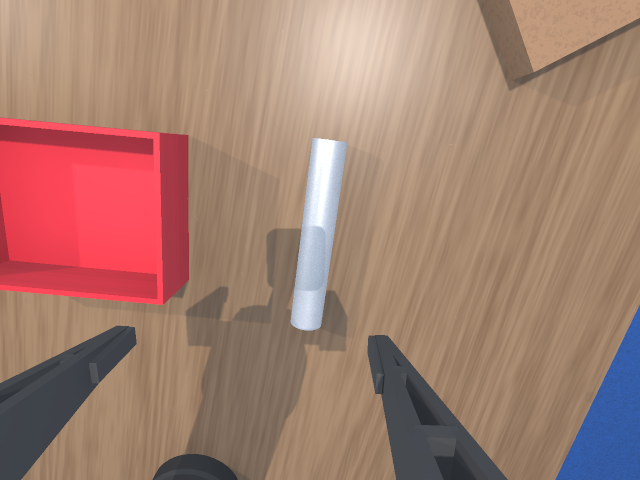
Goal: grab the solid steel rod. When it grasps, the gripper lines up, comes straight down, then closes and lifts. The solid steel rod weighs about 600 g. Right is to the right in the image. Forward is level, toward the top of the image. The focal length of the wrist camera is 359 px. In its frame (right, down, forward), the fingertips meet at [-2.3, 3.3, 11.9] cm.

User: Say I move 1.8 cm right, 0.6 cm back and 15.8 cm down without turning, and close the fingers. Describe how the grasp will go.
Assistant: It slips out of the fingers as they lift.

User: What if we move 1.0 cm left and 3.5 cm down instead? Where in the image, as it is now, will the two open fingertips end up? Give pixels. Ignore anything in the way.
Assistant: [155, 293] and [335, 299]

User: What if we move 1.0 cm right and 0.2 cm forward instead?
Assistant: [164, 330] and [397, 339]

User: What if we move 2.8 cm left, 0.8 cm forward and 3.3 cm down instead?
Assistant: [107, 278] and [291, 284]

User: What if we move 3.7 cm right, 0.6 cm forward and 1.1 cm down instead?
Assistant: [251, 305] and [468, 313]
